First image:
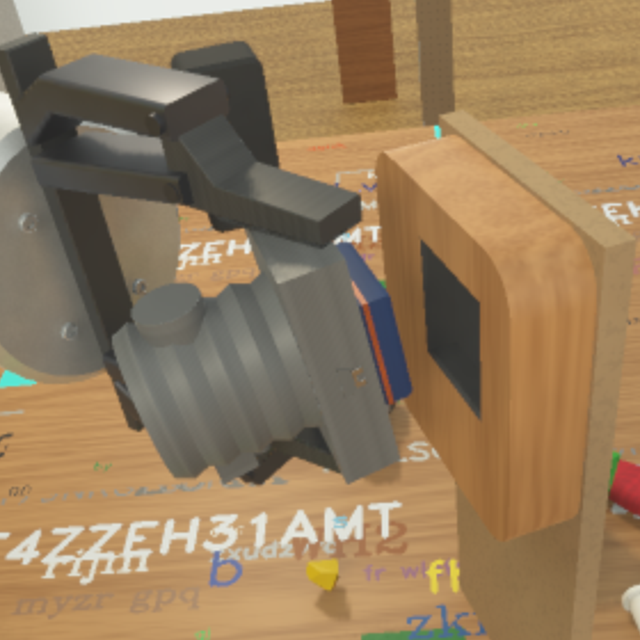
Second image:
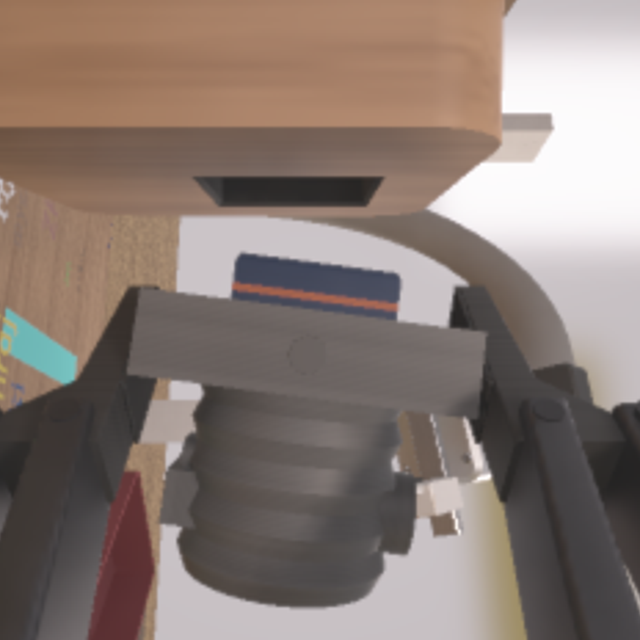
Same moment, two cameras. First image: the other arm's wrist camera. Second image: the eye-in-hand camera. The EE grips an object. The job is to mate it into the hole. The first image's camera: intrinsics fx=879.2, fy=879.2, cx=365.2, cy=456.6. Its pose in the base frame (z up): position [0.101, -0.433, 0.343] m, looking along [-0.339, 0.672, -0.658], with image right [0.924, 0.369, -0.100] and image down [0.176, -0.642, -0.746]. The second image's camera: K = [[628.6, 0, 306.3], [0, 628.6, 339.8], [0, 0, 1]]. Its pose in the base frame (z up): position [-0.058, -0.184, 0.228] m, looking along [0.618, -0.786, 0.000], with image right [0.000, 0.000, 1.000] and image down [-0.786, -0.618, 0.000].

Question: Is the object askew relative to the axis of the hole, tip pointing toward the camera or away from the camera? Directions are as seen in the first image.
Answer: Toward
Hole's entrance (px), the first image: (450, 329)
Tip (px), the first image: (381, 316)
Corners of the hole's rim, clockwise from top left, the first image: (421, 242), (477, 303), (479, 417), (428, 350)
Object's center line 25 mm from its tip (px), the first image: (283, 354)
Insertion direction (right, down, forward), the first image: [0.94, -0.29, 0.19]
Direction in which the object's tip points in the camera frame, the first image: [0.92, -0.38, 0.09]
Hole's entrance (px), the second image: (290, 193)
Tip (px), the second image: (318, 268)
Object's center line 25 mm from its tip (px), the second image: (301, 396)
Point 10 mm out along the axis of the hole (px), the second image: (291, 244)
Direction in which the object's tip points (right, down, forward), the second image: [0.13, -0.99, -0.04]
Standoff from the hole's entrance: 15.1 mm
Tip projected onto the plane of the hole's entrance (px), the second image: (318, 188)
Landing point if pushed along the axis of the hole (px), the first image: (440, 299)
